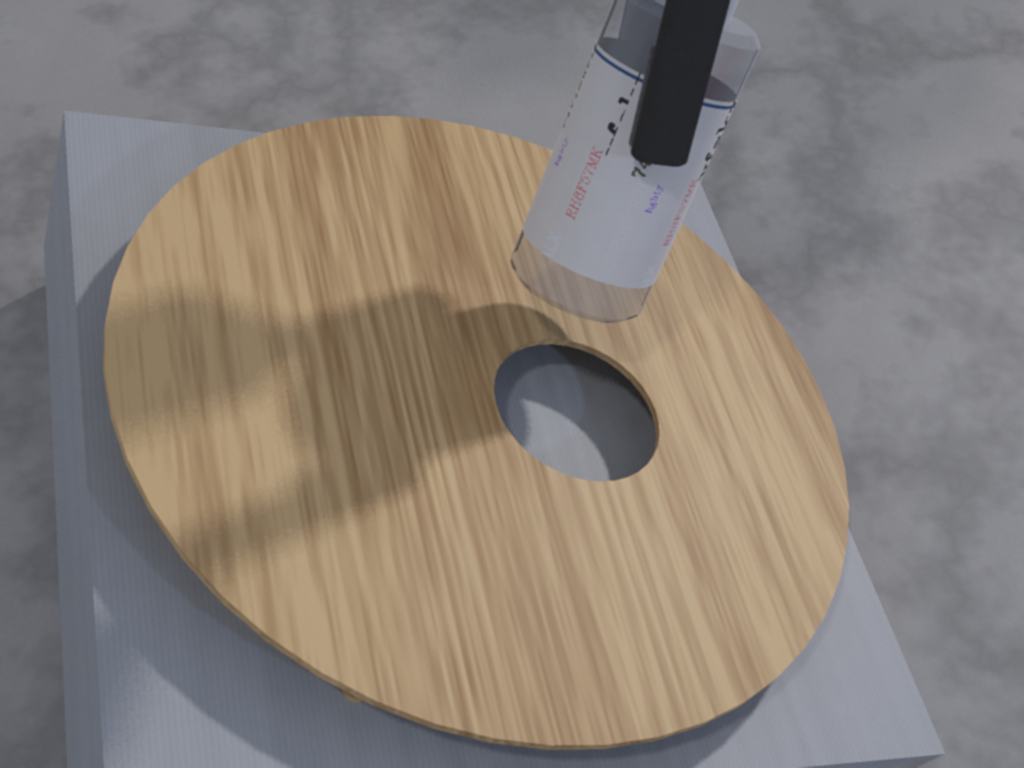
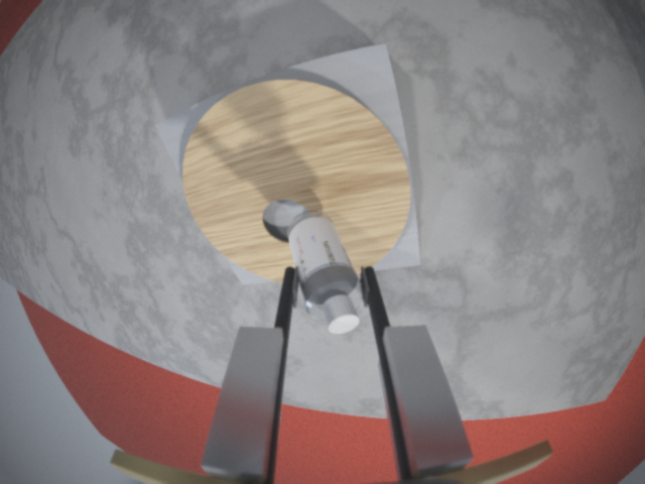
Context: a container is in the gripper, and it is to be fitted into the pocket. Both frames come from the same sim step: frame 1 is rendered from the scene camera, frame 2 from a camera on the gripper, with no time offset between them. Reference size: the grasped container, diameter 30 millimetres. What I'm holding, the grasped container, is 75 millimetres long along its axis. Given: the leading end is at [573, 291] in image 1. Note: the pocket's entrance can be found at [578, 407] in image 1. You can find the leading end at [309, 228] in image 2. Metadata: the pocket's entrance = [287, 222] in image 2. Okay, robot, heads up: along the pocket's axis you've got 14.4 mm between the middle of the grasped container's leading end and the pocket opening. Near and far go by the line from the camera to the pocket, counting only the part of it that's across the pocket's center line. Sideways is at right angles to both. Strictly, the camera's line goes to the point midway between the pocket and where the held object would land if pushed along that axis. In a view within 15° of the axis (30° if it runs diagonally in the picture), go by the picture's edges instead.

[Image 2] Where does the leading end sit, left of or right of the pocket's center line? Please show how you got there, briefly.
Leading end at [309, 228], pocket at [287, 222]
Gap along the axis ≈ 14.4 mm
Pushed straight in, it lands at [313, 216]
Its miss has a component of 22.5 px right
Scale that way ≈ 1.43 px/mm
Offset = 22.5 / 1.43 = 15.7 mm
Final answer: Right
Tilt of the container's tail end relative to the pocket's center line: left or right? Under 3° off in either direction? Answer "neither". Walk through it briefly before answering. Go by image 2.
Leading end at [309, 228]
50 mm back along its center line: [330, 285]
If it were straight, that would be at [294, 285]
The difference has a component of 33.7 px right
At about 1.93 px/mm, that's 33.7 / 1.93 = 17.5 mm
Its tail end leans asin(17.5 / 50) = 20° that way, so its leading end points left
Final answer: Right
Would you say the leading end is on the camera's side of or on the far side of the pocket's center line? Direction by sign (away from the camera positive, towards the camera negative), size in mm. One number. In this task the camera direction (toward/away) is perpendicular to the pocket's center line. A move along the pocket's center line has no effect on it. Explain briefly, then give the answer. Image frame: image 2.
Image 2: leading end at [309, 228], pocket at [287, 222]
Image 1: leading end at [573, 291], pocket at [578, 407]
Let g be the gap along the axis, d the offset away from image 2's camera, and s the offset to the right in image 2
s ≈ 15.7 mm
In image 2 it looks -1.9 mm out along the axis: 0.61 g + 0.79 d - 0.05 s = -1.9
In image 1 it looks -14.0 mm across the axis (right is positive): 1.0 d - 0.1 s = -14.0
Solving: g = 14.3 mm, d = -12.4 mm
Final answer: -12.4
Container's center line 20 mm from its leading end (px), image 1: [608, 207]
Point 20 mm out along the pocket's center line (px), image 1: [615, 348]
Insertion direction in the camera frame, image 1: [-0.34, 0.61, 0.71]
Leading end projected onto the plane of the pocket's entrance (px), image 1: [548, 334]
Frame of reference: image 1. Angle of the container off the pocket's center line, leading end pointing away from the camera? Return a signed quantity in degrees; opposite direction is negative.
-20
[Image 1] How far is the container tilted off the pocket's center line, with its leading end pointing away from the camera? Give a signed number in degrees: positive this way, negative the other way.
-20
